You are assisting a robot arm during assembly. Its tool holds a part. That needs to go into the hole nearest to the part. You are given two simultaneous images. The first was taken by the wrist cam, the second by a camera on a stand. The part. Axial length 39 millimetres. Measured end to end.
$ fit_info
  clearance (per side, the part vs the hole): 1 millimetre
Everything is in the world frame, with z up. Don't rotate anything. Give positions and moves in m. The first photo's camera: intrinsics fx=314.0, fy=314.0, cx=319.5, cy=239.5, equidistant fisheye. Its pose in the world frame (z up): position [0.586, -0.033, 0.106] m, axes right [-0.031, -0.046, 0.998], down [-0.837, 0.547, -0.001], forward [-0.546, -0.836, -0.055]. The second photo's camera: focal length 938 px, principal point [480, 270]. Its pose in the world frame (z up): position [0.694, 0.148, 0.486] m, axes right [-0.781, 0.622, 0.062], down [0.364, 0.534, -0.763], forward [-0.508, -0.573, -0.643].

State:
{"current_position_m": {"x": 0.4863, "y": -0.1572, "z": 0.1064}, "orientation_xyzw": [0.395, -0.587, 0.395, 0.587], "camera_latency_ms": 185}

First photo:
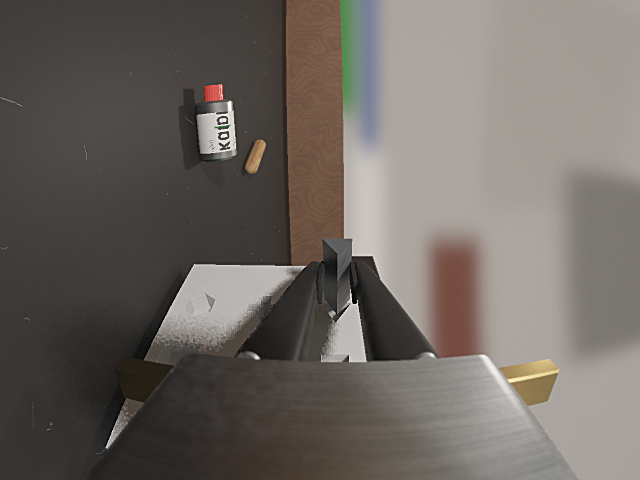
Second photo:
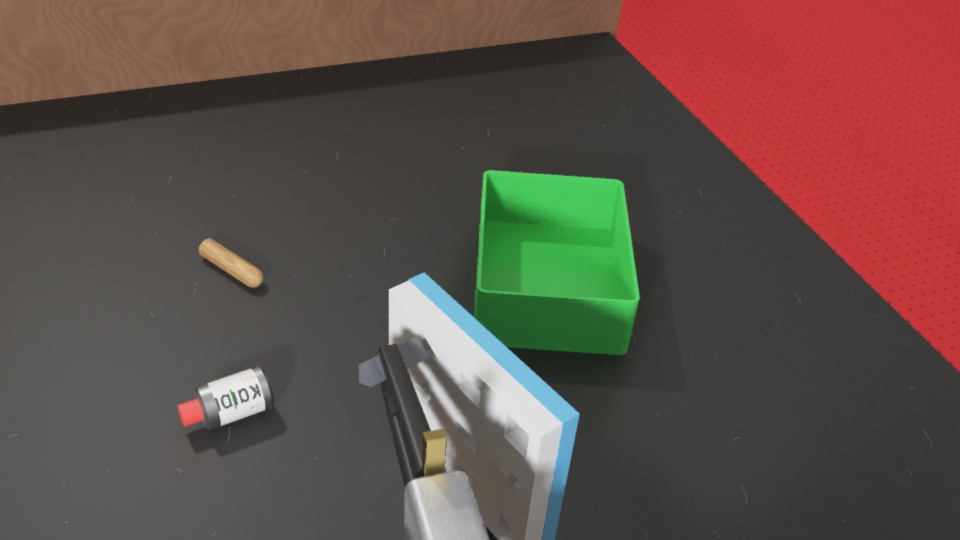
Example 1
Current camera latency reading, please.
185 ms

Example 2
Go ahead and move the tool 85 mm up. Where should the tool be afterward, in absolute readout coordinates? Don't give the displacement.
{"x": 0.4863, "y": -0.1572, "z": 0.1914}

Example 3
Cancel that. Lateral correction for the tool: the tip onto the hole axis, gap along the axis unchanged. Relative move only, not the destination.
{"x": 0.0000, "y": 0.0003, "z": -0.0007}
